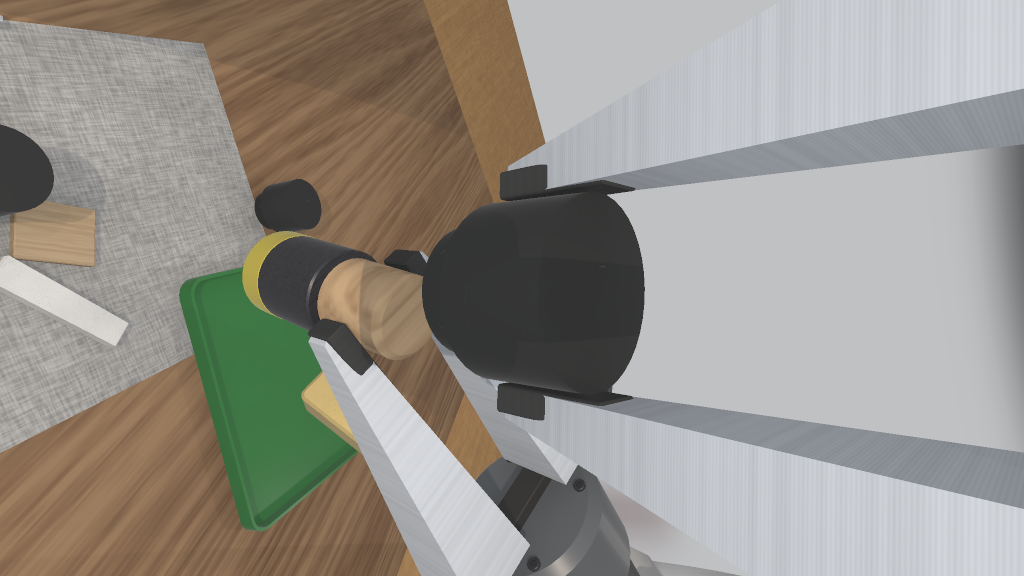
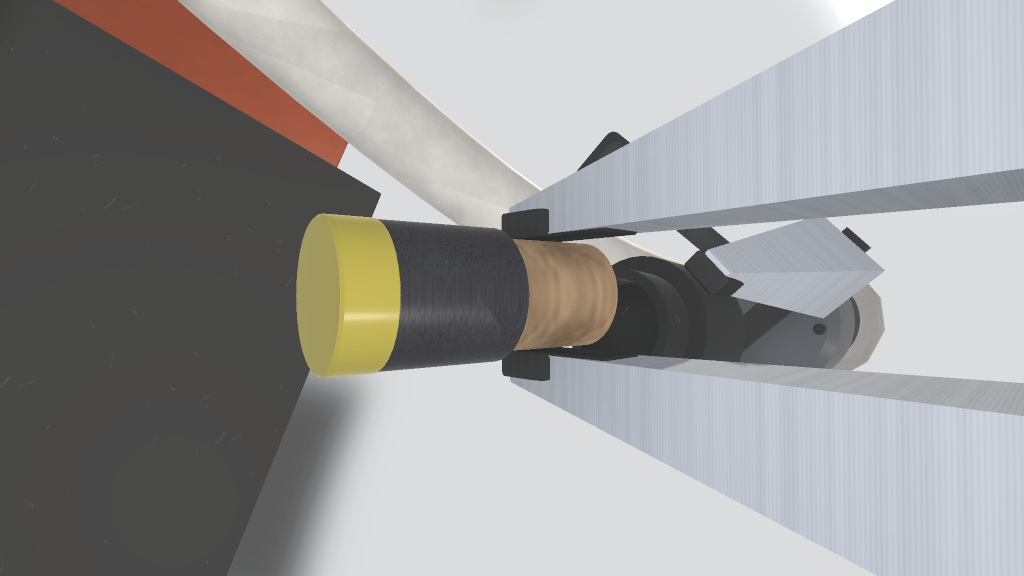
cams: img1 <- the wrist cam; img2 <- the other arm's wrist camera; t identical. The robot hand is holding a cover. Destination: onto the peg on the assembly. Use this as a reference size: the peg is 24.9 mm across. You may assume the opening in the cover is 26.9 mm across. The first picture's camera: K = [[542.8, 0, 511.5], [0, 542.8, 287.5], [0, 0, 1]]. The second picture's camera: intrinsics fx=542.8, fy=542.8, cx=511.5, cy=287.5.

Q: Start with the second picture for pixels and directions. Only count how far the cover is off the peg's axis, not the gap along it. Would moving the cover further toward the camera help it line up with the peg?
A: Yes
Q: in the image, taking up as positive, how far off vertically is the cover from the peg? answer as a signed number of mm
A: -8.6 mm
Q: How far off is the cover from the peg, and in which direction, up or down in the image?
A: 8.6 mm down
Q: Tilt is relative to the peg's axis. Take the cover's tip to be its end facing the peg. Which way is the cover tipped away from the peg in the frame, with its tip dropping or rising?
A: rising
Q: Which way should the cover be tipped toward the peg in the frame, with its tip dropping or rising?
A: dropping
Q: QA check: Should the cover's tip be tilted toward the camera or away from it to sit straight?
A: The tip should be tilted 11° away from the camera.
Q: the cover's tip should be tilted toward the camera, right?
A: no
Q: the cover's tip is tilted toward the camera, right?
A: yes
